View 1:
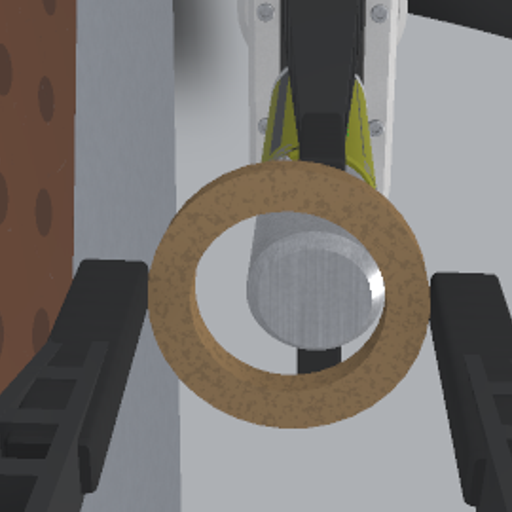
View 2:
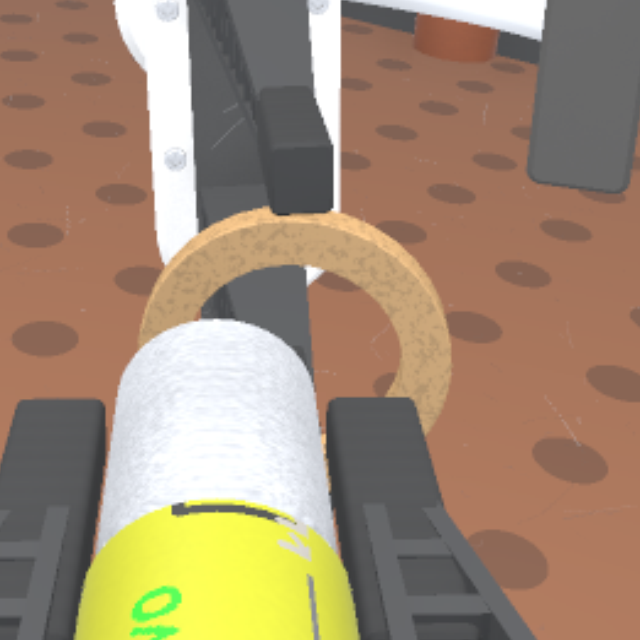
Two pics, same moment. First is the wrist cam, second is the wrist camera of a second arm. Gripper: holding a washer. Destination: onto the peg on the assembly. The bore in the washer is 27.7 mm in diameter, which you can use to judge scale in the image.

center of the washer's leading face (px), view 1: (289, 289)
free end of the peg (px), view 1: (314, 299)
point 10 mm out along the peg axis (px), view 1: (314, 337)
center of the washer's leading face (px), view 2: (292, 363)
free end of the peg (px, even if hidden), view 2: (216, 395)
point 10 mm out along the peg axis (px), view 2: (215, 348)
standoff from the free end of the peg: 12.2 mm
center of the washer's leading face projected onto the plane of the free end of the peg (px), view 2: (299, 421)
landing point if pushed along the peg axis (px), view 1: (292, 246)
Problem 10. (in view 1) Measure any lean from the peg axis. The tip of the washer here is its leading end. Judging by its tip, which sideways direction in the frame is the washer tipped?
Right
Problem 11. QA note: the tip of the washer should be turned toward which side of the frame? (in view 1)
Left
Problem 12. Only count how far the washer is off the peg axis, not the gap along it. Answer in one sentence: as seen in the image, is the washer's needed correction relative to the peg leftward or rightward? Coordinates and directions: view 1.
Its needed correction is rightward.
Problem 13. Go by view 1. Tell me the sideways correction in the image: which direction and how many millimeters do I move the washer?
Right, 3.9 mm
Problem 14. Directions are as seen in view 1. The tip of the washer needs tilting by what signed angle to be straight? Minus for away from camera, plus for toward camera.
+6°
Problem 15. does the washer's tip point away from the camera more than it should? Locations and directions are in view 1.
yes
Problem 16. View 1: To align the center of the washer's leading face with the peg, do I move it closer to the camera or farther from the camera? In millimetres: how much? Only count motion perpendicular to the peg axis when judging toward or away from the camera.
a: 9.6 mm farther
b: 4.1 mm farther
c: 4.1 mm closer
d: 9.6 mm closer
a
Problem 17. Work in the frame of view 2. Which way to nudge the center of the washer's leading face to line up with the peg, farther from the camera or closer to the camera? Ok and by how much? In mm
4.2 mm closer
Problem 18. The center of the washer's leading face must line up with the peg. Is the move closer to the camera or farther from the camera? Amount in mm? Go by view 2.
4.2 mm closer
